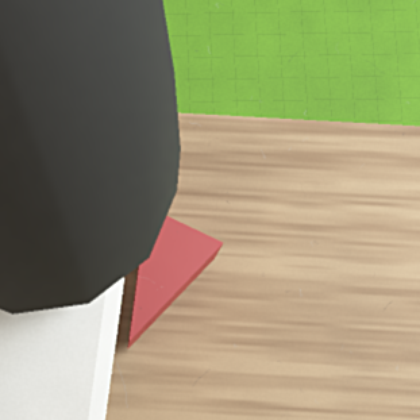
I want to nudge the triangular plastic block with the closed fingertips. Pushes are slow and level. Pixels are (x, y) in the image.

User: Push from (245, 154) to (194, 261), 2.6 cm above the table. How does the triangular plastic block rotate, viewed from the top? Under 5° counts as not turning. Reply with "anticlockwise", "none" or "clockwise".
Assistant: clockwise
